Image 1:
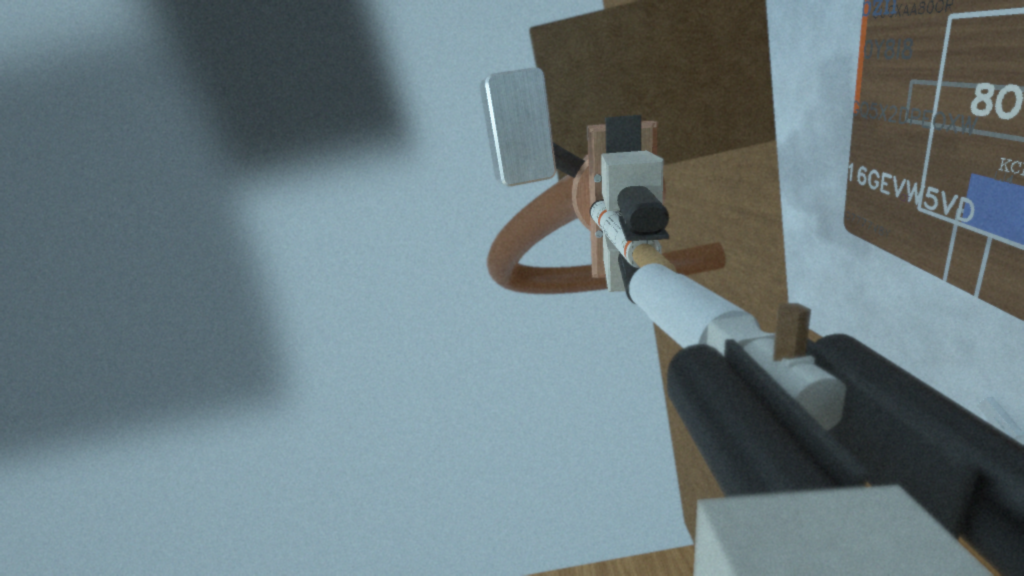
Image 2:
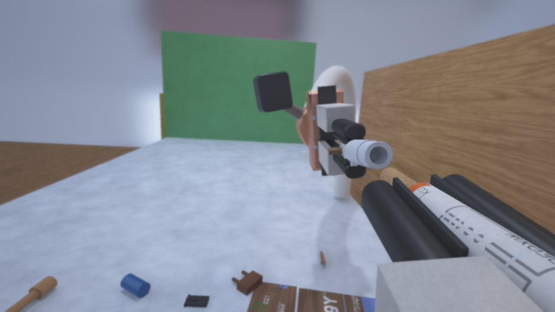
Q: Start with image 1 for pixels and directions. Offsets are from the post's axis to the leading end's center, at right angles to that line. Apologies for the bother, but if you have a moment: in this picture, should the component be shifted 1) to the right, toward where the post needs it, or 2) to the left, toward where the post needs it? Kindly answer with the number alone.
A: 1
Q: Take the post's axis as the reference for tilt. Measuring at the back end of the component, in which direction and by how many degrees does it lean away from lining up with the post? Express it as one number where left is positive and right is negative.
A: -9°
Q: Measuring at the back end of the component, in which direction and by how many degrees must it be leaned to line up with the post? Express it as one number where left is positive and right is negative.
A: +9°
